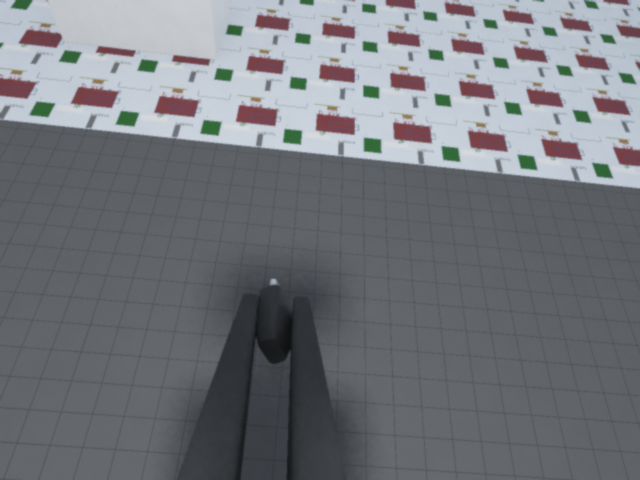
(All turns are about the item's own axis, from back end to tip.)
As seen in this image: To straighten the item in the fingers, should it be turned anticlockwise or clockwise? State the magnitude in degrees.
Clockwise, 29°
